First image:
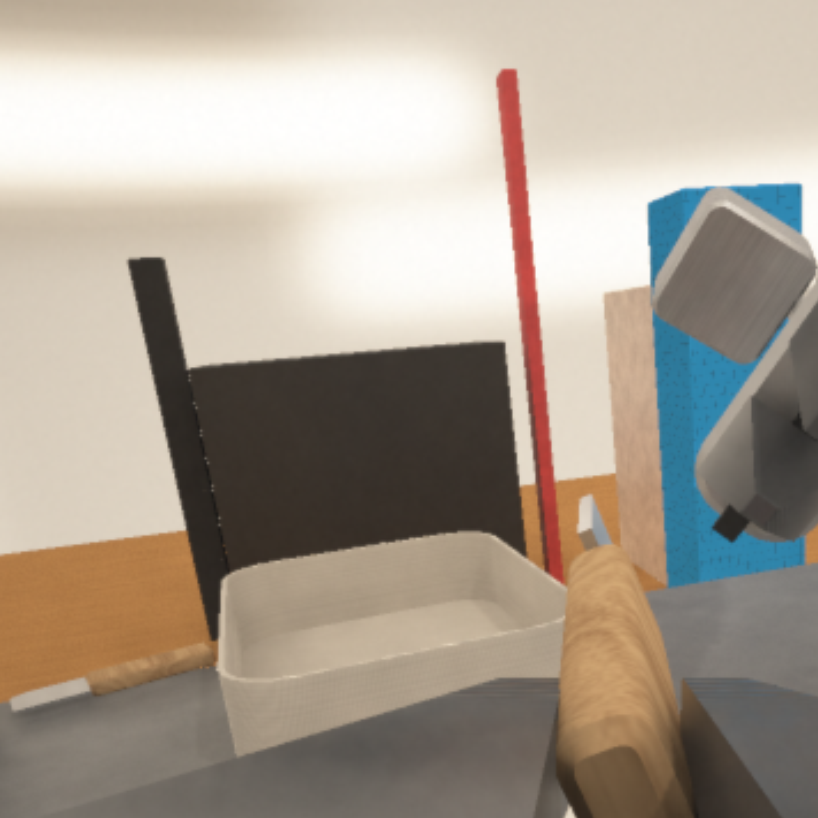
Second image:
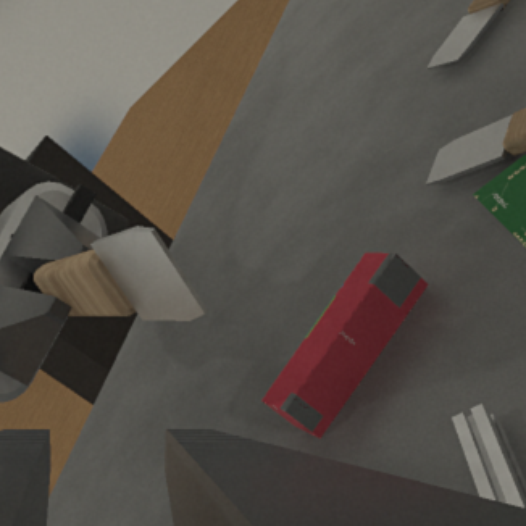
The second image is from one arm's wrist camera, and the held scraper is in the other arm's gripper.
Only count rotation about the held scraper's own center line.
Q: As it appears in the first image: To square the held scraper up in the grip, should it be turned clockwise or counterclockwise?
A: clockwise
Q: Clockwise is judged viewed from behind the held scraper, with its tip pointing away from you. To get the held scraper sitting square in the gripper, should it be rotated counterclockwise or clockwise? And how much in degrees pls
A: 23° clockwise
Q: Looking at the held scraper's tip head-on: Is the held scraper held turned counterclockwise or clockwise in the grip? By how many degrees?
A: 23° clockwise
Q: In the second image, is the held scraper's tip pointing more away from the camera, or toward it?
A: toward
